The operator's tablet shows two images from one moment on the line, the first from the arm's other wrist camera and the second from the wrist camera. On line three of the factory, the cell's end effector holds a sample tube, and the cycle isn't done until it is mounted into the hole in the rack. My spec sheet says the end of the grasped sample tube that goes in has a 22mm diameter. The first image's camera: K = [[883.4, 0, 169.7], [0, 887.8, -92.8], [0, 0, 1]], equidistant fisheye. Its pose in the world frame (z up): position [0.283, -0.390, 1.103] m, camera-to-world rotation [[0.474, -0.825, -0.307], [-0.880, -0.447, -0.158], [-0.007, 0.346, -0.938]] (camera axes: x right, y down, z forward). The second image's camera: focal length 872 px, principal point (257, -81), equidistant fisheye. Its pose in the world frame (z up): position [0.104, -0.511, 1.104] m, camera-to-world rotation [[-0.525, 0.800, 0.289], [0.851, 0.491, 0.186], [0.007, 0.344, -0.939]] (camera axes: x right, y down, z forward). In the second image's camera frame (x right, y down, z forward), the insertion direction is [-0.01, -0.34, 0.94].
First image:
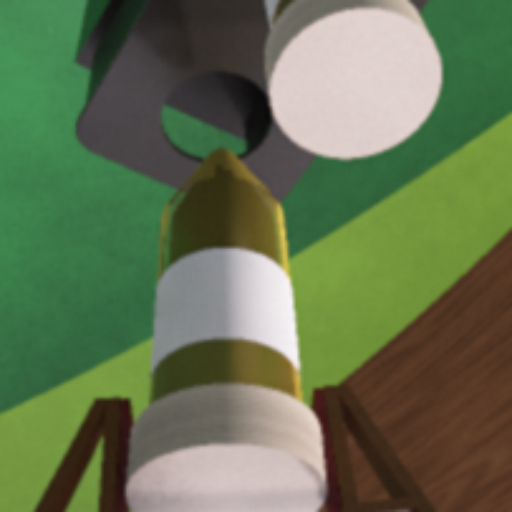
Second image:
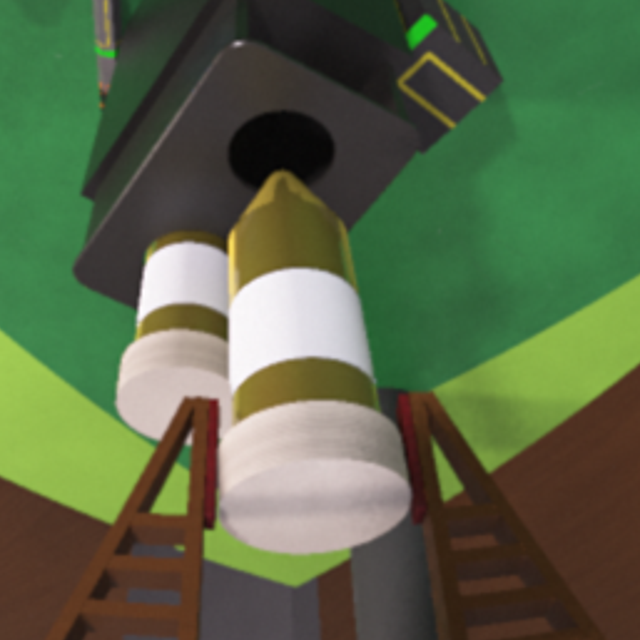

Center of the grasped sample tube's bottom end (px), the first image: (221, 159)
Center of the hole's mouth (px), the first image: (217, 119)
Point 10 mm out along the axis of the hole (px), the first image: (218, 146)
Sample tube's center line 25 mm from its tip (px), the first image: (222, 243)
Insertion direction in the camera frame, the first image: [0.01, -0.35, 0.94]
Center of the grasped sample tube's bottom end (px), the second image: (282, 181)
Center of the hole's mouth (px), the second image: (281, 155)
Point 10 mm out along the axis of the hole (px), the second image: (283, 183)
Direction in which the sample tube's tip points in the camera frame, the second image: [-0.04, -0.34, 0.94]
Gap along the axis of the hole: 11.9 mm
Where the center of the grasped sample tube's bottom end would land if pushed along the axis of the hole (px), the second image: (280, 148)
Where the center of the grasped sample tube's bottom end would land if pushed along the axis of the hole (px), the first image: (218, 126)

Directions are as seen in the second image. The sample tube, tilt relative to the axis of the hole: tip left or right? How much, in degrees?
2° left

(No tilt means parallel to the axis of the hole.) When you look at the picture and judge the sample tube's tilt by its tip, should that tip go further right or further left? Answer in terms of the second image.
The tip should go further right.

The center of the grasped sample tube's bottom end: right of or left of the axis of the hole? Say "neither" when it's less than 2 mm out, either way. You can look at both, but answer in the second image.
neither

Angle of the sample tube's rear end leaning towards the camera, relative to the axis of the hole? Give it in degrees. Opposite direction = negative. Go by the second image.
0

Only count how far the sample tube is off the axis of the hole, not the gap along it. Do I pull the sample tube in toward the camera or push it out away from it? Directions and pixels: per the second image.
Push it out away from the camera, 1.8 mm.

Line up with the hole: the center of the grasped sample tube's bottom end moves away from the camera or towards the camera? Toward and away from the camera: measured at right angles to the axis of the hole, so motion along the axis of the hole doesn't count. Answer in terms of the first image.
Towards

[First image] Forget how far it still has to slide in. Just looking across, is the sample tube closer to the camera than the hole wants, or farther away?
farther away
